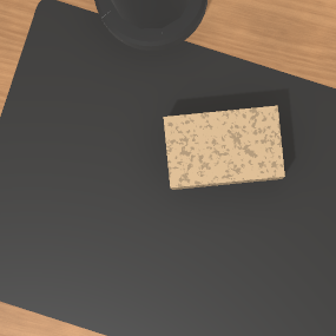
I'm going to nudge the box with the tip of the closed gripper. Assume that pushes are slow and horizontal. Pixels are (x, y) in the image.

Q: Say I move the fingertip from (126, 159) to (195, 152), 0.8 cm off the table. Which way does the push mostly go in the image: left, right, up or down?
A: right

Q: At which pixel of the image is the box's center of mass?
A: (224, 148)

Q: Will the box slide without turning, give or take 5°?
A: Yes.
